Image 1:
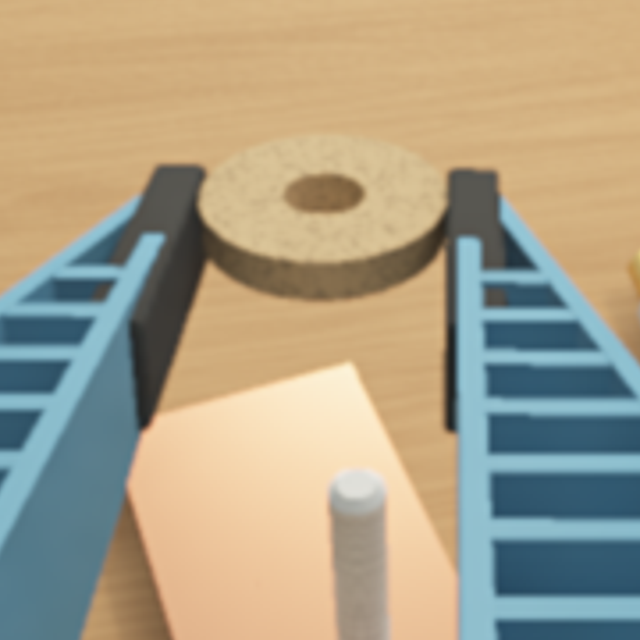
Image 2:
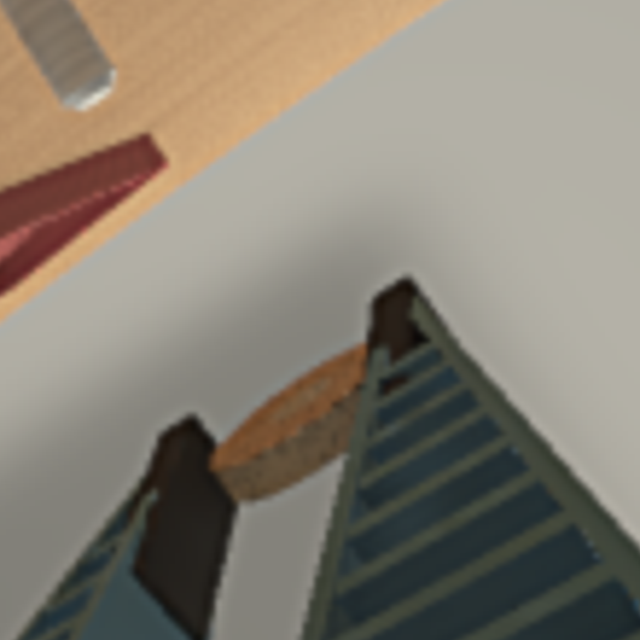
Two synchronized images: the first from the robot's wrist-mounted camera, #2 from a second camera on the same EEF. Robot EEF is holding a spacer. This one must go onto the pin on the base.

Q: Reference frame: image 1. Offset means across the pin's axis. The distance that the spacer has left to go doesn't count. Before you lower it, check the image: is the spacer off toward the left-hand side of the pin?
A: Yes

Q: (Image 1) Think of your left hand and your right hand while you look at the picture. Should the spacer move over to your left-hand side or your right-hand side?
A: It should move over to the right-hand side.

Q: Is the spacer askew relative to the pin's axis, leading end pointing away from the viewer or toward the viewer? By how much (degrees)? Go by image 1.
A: Toward, 7°

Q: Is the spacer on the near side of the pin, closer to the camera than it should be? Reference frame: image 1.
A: Yes

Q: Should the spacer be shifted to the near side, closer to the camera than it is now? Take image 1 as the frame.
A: No

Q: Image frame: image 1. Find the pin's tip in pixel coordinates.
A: [356, 483]

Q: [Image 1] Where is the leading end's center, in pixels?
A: [325, 234]

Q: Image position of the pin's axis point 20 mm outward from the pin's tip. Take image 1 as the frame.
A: [351, 368]

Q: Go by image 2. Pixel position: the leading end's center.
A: [299, 400]

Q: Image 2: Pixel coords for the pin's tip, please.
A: [95, 98]

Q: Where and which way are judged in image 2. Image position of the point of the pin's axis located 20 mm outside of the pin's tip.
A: [186, 240]

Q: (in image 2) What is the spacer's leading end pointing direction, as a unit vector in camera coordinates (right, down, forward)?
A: [-0.54, -0.80, -0.25]

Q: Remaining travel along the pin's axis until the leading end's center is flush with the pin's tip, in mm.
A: 42.5 mm

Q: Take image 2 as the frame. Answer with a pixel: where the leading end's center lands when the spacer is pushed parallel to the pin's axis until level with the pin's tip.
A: [98, 89]

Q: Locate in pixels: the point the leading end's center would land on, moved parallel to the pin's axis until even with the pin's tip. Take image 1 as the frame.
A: [340, 501]
